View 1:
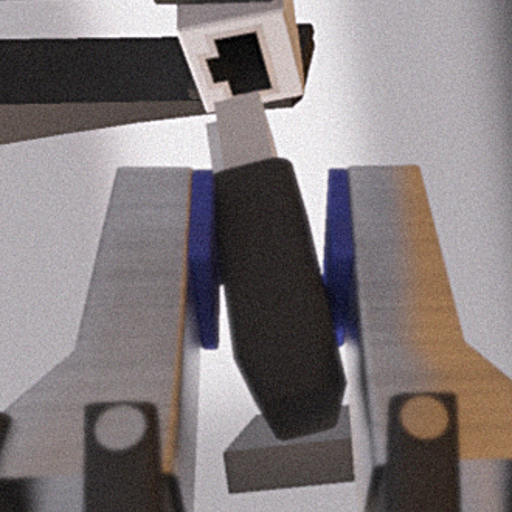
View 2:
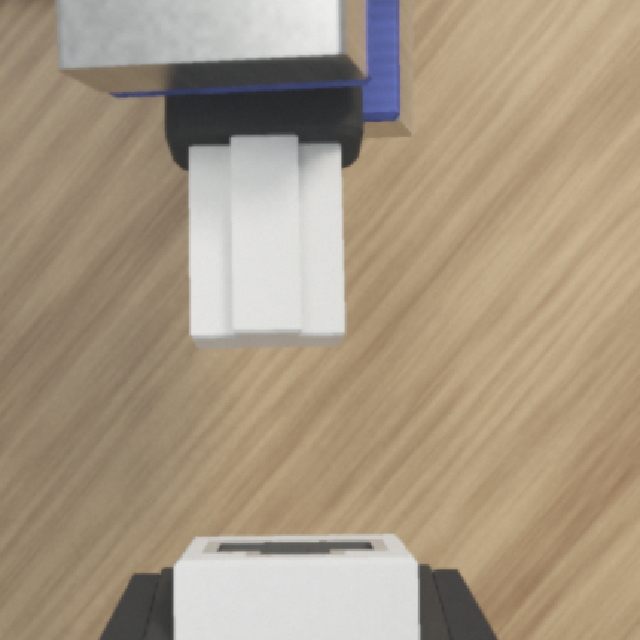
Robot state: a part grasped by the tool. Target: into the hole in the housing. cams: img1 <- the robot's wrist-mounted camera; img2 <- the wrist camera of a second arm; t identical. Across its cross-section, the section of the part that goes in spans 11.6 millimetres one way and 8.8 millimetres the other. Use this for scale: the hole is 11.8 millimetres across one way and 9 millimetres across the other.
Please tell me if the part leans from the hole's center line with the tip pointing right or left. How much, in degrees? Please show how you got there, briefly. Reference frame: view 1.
Tip at (246, 125)
30 mm back along its center line: (276, 285)
If it were straight, that would be at (256, 290)
The difference has a component of 20.5 px right
At about 8.04 px/mm, that's 20.5 / 8.04 = 2.5 mm
Its rear end leans asin(2.5 / 30) = 5° that way, so its tip points left
=> 5 degrees left
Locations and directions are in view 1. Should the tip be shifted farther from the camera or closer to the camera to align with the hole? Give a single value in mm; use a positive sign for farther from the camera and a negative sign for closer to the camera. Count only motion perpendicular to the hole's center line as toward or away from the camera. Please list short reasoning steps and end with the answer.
View 1: tip at (246, 125), hole at (243, 64)
View 2: tip at (268, 342), hole at (295, 546)
Let g be the gap along the axis, d the offset away from view 1's camera, and s the offset to the right in view 1
s ≈ -0.2 mm
In view 1 it looks 8.6 mm out along the axis: 0.63 g + 0.77 d = 8.6
In view 2 it looks 15.7 mm out along the axis: 0.99 g - 0.02 d + 0.11 s = 15.7
Solving: g = 15.8 mm, d = -1.8 mm
=> 1.8
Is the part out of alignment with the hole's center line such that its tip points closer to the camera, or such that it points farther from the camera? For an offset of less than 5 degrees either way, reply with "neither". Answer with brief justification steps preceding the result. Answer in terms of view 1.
Tip at (246, 125)
30 mm back along its center line: (276, 285)
If it were straight, that would be at (256, 290)
The difference has a component of 3.1 px closer to the camera
At about 4.76 px/mm, that's 3.1 / 4.76 = 0.7 mm
Its rear end leans asin(0.7 / 30) = 1° that way, so its tip points farther from the camera
=> neither
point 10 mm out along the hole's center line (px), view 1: (246, 107)
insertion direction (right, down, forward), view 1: [-0.12, -0.79, 0.61]
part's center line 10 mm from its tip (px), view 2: (266, 216)
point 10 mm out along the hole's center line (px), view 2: (293, 417)
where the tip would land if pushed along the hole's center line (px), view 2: (271, 546)
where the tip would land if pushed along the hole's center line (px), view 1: (241, 55)
